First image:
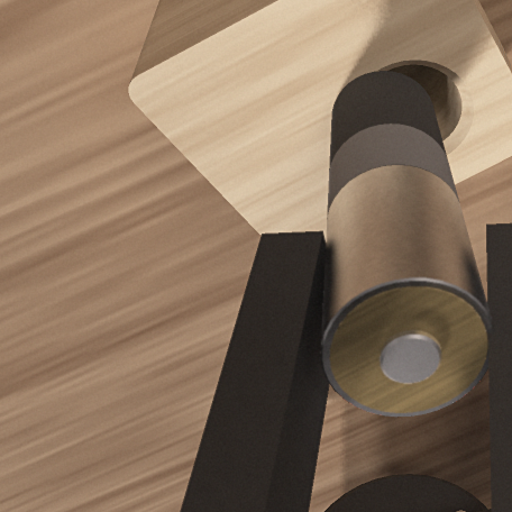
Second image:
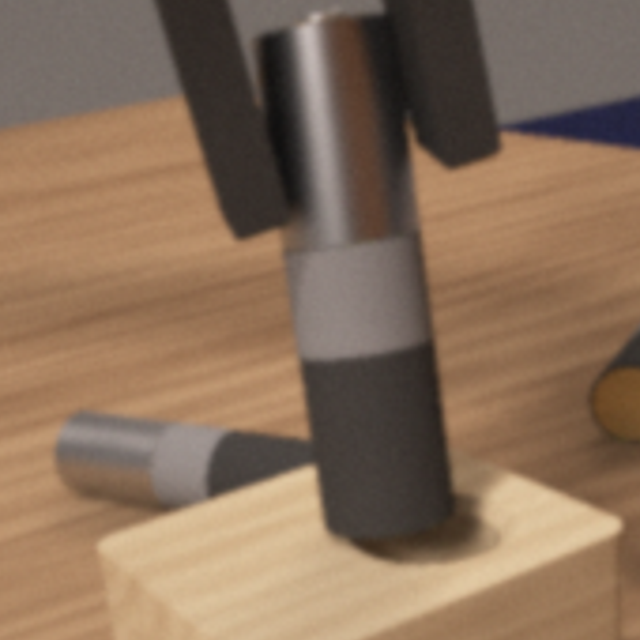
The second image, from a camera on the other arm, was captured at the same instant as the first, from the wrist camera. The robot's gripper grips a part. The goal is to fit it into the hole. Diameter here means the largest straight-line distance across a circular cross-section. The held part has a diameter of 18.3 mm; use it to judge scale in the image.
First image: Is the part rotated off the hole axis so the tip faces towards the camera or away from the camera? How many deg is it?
away, 10°

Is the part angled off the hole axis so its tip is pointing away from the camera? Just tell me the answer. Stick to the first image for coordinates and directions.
yes

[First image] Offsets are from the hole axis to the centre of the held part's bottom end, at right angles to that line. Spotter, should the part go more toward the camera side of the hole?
No

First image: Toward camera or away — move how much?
1 mm away from the camera.

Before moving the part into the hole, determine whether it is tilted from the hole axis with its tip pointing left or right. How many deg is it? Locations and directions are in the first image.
right, 1°

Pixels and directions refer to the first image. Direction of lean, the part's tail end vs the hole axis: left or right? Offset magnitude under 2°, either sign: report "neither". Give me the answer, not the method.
neither
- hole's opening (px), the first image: (412, 115)
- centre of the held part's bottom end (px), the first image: (383, 118)
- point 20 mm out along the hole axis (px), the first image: (427, 179)
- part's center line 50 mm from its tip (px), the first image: (401, 273)
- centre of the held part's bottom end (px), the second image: (389, 519)
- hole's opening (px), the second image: (430, 527)
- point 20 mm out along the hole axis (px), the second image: (421, 390)
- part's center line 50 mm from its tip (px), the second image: (338, 147)
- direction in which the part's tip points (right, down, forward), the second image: [0.16, 0.96, 0.25]
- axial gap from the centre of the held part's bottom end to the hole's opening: 2 mm
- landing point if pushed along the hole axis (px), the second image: (390, 529)
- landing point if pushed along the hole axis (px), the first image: (383, 114)
